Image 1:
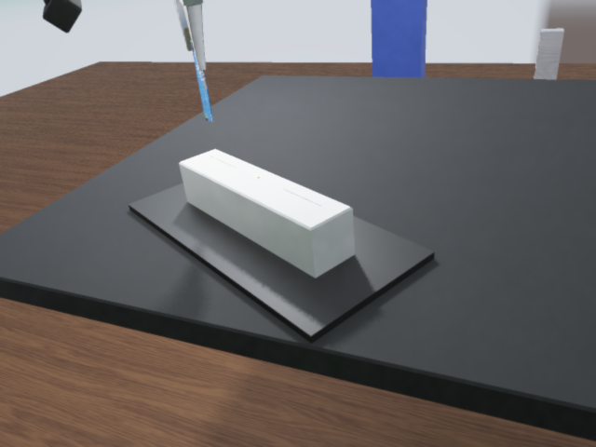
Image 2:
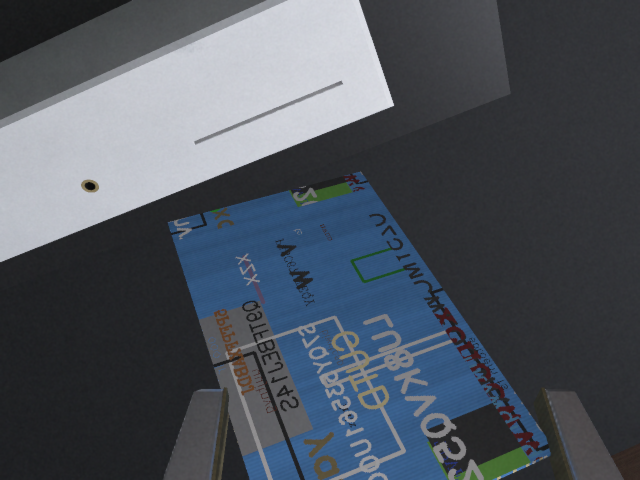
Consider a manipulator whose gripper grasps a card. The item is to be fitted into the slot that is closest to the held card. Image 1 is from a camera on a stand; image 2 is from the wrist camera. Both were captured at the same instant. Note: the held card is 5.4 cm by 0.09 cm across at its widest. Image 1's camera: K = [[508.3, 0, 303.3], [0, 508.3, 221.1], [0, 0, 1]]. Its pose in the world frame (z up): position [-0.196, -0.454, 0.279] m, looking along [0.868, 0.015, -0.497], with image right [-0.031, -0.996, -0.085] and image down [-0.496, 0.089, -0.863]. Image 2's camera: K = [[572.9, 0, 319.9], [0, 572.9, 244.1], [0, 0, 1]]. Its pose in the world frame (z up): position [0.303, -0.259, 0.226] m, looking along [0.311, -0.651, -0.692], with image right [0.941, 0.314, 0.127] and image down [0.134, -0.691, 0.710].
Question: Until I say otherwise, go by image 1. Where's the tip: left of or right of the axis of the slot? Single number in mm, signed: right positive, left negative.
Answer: -6.0
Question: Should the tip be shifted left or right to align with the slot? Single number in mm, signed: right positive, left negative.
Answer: 6.0
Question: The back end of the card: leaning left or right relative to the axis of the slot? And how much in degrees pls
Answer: 0°
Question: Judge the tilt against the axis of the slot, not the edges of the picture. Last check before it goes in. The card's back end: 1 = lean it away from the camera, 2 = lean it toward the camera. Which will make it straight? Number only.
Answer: 2
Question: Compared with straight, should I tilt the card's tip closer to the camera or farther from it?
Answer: Farther from the camera.
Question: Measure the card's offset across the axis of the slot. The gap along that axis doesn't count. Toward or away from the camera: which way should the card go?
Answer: Away from the camera
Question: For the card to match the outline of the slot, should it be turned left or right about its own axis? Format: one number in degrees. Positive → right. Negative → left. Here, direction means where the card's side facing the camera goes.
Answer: 21
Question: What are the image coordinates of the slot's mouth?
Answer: (222,161)
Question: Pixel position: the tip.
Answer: (209,120)
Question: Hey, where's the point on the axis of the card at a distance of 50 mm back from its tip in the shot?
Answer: (200,73)
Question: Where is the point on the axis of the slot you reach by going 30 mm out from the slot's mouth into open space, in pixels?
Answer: (217,136)
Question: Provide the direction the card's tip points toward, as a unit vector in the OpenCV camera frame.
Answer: [0.14, 0.95, 0.26]
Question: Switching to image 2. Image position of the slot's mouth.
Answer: (266,113)
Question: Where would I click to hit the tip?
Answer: (268,196)
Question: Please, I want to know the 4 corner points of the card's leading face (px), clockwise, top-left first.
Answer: (172,220), (356,172), (355,174), (173,222)
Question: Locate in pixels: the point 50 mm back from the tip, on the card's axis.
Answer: (344,345)
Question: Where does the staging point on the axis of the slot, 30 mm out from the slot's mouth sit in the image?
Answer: (272,169)
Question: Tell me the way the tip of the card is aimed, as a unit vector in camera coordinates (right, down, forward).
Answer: [-0.38, -0.68, 0.62]
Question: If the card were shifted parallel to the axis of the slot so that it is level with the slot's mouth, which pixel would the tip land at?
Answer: (258,97)
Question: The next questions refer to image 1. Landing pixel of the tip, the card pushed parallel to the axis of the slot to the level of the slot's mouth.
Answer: (217,163)
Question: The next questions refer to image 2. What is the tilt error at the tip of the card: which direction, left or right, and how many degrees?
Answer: Left, 15°
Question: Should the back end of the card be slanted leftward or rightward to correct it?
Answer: It should be slanted leftward.
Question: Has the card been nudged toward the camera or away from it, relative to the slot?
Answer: Toward it
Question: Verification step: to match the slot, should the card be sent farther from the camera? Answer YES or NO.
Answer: YES
